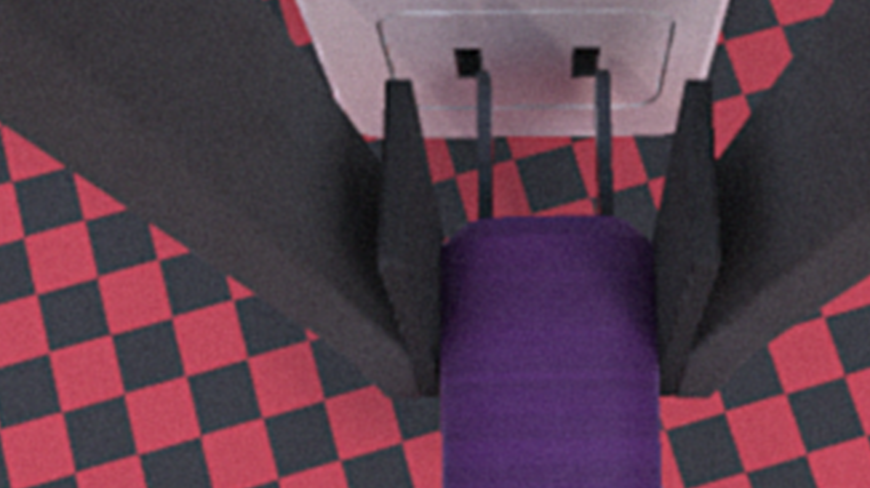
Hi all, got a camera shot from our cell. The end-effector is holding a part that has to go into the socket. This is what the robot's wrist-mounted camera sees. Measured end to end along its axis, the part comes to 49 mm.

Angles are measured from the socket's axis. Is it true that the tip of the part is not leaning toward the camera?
No

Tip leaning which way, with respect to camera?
Toward the camera.

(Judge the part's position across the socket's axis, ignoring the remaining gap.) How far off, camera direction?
1 mm too close to the camera.

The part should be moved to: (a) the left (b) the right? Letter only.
a

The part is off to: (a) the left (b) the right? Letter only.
b

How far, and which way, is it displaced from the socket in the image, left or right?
2 mm right
